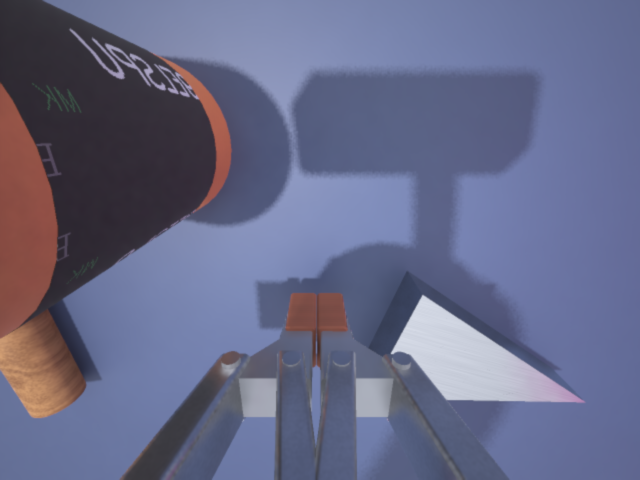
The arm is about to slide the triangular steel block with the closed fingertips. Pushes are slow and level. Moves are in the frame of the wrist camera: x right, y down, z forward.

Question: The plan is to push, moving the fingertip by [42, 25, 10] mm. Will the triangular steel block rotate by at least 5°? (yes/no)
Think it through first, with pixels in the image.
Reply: The push goes from [316, 311] to [419, 367].
In the image, it goes mostly right.
The center of mass is at [450, 351]. Projected to the push's height, it's at [453, 357].
The push's line passes below the center of mass.
Pushing right, below the center of mass, turns it counterclockwise.
Answer: yes

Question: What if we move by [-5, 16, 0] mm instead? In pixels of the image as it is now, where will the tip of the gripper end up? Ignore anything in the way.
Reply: [302, 352]
